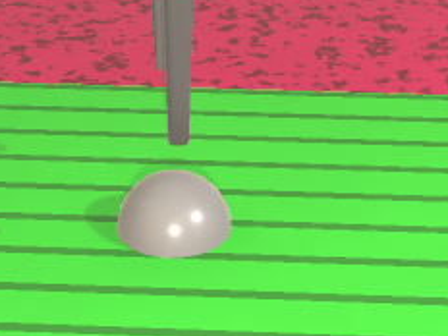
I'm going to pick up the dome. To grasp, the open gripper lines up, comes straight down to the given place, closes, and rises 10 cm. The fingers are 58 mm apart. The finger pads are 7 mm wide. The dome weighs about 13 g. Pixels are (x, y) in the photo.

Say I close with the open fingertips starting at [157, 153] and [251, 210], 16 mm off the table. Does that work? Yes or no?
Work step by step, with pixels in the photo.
Way in: clear.
The fingers overlap it by 4 mm from their tips.
They meet a corner or a slope.
That's too steep for friction to hold.
Answer: No
